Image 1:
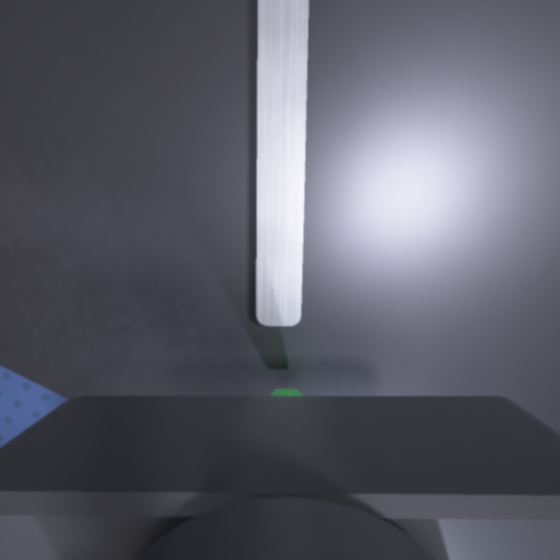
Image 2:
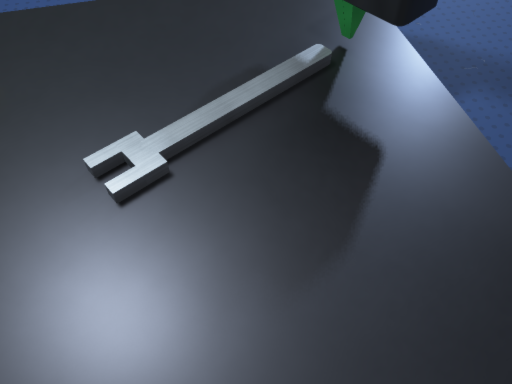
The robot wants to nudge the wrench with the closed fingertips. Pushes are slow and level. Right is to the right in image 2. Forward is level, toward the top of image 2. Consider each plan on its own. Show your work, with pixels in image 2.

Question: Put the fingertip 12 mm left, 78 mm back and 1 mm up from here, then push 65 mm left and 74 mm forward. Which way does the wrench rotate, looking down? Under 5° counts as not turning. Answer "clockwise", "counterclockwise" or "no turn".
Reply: Center of mass: [216, 114]
Path: [345, 82] to [274, 38]
Looking along the push, its line passes 118 mm right of the center of mass.
Pushing on the right turns it counterclockwise.
Answer: counterclockwise

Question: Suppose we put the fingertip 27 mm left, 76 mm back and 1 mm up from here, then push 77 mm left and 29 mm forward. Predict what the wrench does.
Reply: Center of mass: [216, 114]
Path: [328, 81] to [247, 63]
Looking along the push, its line passes 78 mm right of the center of mass.
Pushing on the right turns it counterclockwise.
Answer: It slides, and turns counterclockwise by about 20° (seen from above).

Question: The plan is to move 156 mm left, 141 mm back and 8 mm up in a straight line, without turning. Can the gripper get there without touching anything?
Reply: Path of the gripper's tip: [347, 36] to [185, 125]
Height above the table: 6 mm to 14 mm
After 34 mm, a finger hits the wrench at [322, 45].
Answer: No

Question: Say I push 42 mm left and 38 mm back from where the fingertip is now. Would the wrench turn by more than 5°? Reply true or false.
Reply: Center of mass: [216, 114]
Path: [347, 36] to [310, 58]
The line of the push goes through the center of mass.
That leaves almost no lever to turn it.
Answer: false

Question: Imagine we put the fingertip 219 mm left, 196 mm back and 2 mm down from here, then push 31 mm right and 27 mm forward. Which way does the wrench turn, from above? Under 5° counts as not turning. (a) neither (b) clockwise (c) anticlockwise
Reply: Center of mass: [216, 114]
Path: [100, 182] to [145, 157]
The line of the push goes through the center of mass.
That leaves almost no lever to turn it.
Answer: a

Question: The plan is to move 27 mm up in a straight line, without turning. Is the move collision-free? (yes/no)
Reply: Path of the gripper's tip: [347, 36] to [351, 12]
Height above the table: 6 mm to 34 mm
Nothing is in the way.
Answer: yes
